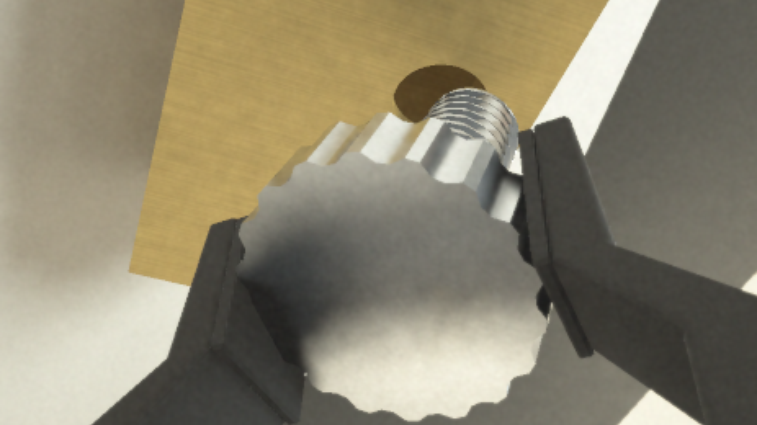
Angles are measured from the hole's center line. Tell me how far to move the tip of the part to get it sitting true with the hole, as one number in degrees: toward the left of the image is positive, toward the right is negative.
14°
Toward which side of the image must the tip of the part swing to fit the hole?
Left
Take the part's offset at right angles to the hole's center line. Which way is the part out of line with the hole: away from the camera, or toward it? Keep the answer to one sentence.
It is out of line toward the camera.
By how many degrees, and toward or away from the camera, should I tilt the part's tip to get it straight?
16 degrees, toward the camera.
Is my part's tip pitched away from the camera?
Yes.
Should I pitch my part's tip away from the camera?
No.
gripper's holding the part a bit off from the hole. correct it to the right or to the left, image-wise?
to the left
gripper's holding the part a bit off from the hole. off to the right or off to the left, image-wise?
to the right
